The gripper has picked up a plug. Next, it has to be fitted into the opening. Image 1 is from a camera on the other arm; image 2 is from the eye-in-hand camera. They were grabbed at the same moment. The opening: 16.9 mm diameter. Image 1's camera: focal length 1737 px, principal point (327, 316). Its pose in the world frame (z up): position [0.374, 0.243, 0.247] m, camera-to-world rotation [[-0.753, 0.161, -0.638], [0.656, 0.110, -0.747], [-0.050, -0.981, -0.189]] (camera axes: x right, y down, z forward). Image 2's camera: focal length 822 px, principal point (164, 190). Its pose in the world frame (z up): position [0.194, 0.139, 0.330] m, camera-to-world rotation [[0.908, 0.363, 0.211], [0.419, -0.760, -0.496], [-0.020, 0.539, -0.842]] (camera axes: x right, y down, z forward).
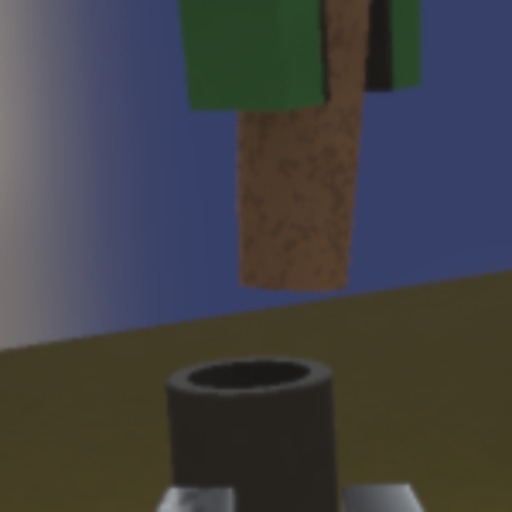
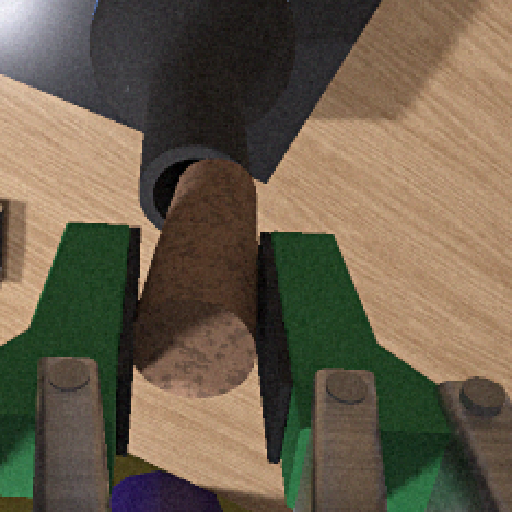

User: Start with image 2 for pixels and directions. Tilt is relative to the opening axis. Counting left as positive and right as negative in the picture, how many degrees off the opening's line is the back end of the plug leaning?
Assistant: 6°
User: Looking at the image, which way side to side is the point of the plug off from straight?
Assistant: Right
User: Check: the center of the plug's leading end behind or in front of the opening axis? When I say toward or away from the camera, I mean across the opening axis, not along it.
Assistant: In front
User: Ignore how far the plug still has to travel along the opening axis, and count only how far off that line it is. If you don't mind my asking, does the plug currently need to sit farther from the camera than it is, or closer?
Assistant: farther
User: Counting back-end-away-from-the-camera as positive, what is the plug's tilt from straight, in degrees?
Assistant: -3 degrees
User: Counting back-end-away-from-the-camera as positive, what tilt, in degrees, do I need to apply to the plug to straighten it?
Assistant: 3 degrees
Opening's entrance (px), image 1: (248, 374)
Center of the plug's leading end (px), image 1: (292, 286)
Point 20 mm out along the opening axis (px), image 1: (240, 227)
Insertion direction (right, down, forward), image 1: [0.05, 0.98, 0.19]
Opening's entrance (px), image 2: (195, 195)
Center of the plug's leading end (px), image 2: (216, 193)
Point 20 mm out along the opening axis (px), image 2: (197, 257)
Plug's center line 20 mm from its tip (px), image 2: (206, 257)
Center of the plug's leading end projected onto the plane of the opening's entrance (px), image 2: (214, 156)
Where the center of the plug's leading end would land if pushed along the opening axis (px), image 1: (298, 383)
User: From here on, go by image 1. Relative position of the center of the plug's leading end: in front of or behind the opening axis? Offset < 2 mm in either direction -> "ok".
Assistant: In front
